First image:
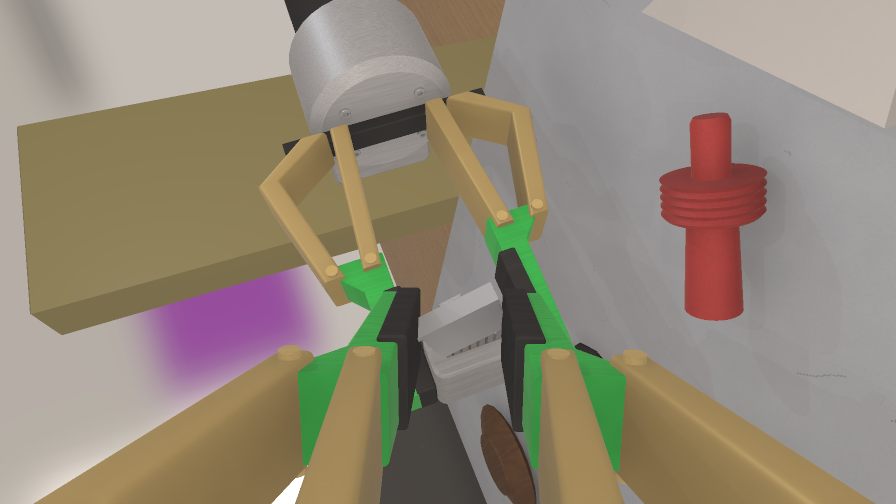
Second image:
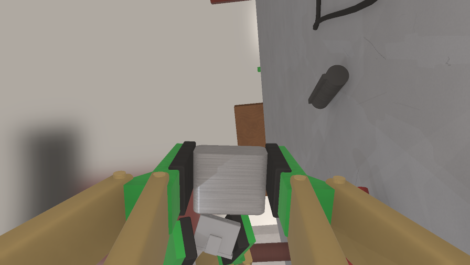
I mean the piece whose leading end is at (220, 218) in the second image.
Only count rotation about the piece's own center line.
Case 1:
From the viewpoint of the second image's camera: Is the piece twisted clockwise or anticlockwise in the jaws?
clockwise
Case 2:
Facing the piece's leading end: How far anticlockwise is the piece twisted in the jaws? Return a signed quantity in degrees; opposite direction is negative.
-22
